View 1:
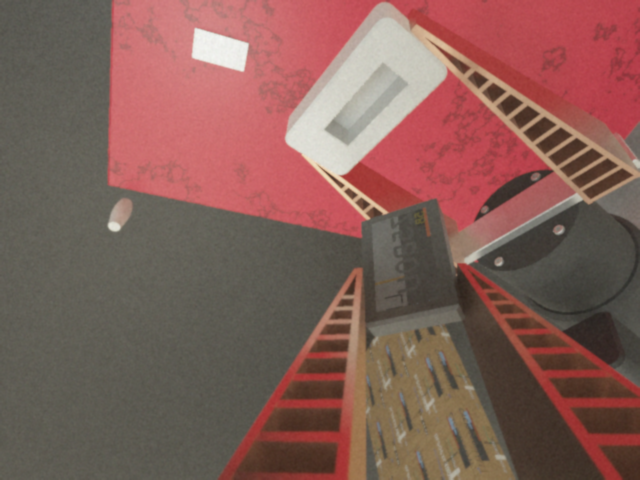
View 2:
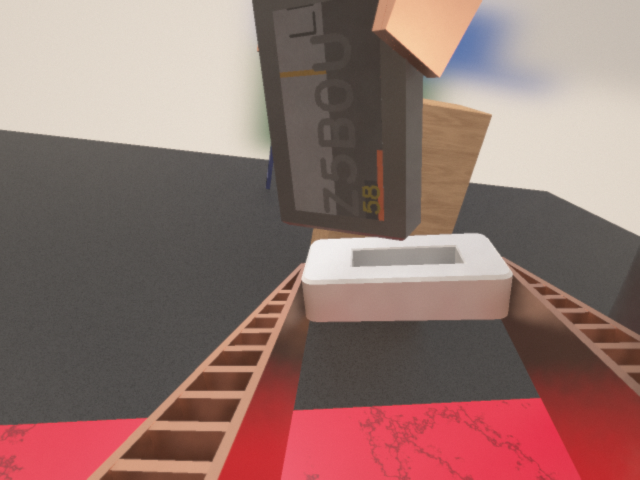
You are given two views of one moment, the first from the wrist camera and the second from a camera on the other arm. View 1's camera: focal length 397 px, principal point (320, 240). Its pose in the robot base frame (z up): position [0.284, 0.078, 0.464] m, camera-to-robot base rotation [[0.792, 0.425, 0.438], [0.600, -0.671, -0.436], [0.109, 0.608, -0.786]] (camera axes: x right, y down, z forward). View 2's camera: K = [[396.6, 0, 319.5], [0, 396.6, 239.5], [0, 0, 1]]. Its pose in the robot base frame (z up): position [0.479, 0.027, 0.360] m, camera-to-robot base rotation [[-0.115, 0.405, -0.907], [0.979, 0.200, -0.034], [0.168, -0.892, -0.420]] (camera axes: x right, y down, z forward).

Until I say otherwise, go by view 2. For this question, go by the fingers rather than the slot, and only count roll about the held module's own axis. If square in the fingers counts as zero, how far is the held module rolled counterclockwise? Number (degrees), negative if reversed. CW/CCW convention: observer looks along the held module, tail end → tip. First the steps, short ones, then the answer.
Across its tip, its midline runs from (296, 219) to (408, 235)
Square in the fingers, that would run from (309, 213) to (396, 243)
So it's rolled about 19° counterclockwise
Answer: 19
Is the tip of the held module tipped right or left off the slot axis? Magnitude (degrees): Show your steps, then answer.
Tip at (348, 226)
30 mm back along its center line: (340, 103)
If it were straight, that would be at (340, 103)
The difference has a component of 0.0 px right
At about 4.45 px/mm, that's 0.0 / 4.45 = 0.0 mm
Its tail end leans asin(0.0 / 30) = 0° that way
Answer: 0 deg
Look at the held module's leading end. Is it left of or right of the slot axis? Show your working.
Tip at (348, 226), slot at (405, 255)
Gap along the axis ≈ 26.8 mm
Pushed straight in, it lands at (353, 314)
Its miss has a component of 52.4 px left
Scale that way ≈ 3.16 px/mm
Offset = 52.4 / 3.16 = 16.6 mm
Answer: left
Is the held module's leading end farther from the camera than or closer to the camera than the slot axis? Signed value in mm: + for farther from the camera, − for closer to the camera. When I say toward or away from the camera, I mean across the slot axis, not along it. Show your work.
View 2: tip at (348, 226), slot at (405, 255)
View 1: tip at (400, 215), slot at (364, 108)
Let g be the gap along the axis, d the offset away from view 2's camera, and s the offset to the right in view 2
s ≈ -16.6 mm
In view 2 it looks 7.2 mm out along the axis: 0.9 g + 0.44 d + 0.03 s = 7.2
In view 1 it looks 46.5 mm out along the axis: 0.52 g - 0.61 d - 0.6 s = 46.5
Solving: g = 26.7 mm, d = -37.1 mm
Answer: -37.1
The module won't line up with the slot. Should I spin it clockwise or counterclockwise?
Spin it 26° counterclockwise.
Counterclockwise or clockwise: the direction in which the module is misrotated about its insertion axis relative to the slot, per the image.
clockwise
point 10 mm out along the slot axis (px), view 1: (364, 122)
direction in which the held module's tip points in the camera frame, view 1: [0.05, -0.76, 0.65]
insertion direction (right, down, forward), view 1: [0.05, -0.76, 0.65]
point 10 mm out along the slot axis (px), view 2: (405, 229)
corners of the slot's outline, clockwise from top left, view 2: (352, 249), (455, 245), (464, 262), (351, 266)
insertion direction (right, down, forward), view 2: [0.09, 0.91, 0.40]
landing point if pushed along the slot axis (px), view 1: (396, 176)
